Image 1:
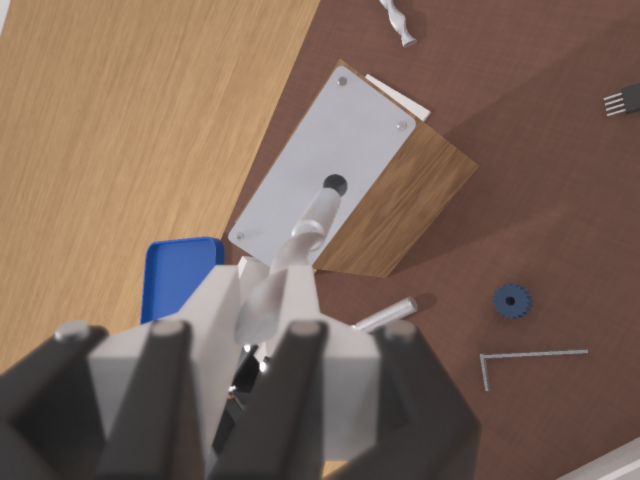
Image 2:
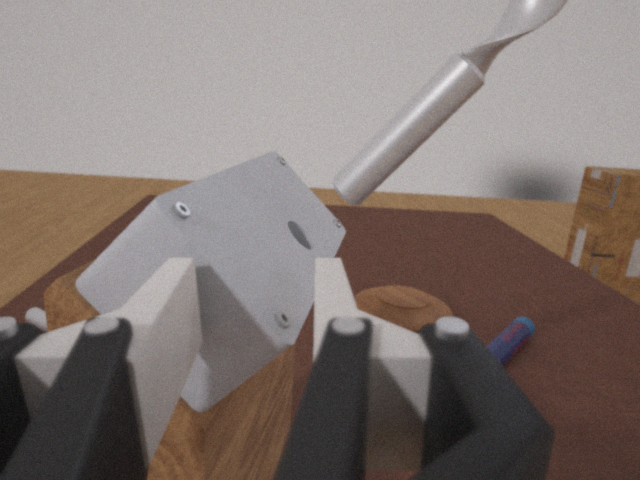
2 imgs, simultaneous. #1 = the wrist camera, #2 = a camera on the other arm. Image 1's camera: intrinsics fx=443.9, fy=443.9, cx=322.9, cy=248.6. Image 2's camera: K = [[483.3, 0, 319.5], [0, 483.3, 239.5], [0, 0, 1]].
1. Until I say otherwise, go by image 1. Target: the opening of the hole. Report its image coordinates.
(335, 186)

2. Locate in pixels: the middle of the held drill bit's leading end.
(328, 200)

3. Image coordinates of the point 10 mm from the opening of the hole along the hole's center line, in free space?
(334, 191)

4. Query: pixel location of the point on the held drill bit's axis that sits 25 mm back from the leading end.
(319, 215)

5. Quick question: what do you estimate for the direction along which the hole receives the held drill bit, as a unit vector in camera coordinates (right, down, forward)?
[0.06, -0.36, 0.93]

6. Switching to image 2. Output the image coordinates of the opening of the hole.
(300, 235)

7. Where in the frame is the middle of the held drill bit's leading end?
(344, 193)

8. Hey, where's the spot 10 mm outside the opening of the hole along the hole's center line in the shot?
(322, 216)

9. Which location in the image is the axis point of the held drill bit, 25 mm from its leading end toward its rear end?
(402, 135)

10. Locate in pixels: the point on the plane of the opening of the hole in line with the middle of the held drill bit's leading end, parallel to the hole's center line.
(296, 234)

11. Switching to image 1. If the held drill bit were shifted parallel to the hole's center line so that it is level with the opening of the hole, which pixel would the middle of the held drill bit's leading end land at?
(330, 189)

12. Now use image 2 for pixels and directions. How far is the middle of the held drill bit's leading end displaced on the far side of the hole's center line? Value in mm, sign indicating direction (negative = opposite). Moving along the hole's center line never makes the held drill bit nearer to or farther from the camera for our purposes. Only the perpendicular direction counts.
-3

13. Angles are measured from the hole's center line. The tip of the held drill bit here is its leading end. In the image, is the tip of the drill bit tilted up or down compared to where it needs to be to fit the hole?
down

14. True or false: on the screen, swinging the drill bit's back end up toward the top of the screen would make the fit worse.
True

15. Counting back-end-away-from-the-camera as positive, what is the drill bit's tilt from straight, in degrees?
-3 degrees

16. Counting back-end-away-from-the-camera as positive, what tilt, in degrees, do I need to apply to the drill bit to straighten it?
3 degrees

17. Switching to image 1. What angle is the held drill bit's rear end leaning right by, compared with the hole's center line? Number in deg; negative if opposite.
-5
